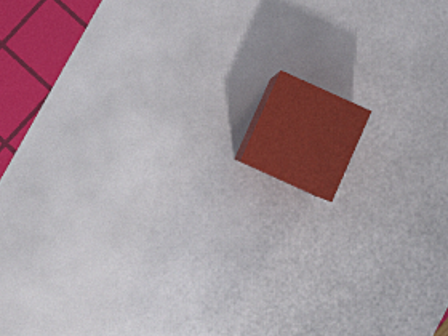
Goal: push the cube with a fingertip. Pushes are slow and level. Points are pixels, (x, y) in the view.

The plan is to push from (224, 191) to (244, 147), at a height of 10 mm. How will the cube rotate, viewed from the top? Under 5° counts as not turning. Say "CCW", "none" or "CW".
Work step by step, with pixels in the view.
In the view, it goes mostly up.
The center of mass is at (298, 136). Projected to the push's height, it's at (294, 137).
The push's line passes left of the center of mass.
Pushing up, left of the center of mass, turns it clockwise.
Answer: CW
